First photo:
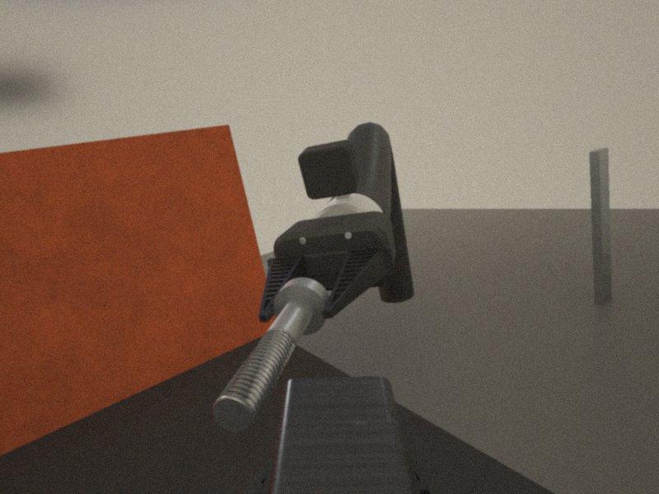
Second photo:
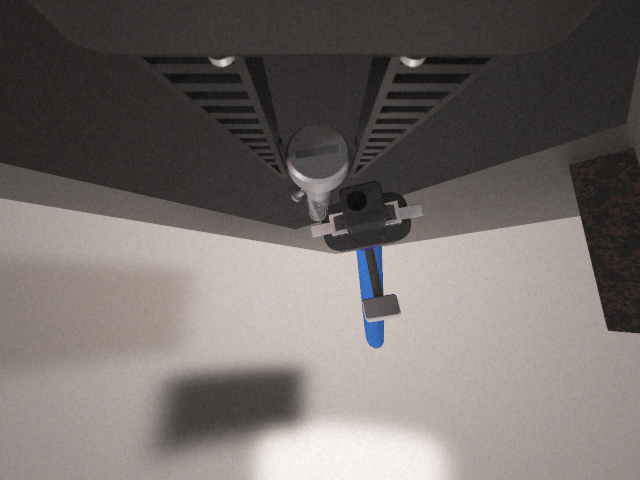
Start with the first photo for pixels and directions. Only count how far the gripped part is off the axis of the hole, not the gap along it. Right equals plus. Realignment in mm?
33 mm
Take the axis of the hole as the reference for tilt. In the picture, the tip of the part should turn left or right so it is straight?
right
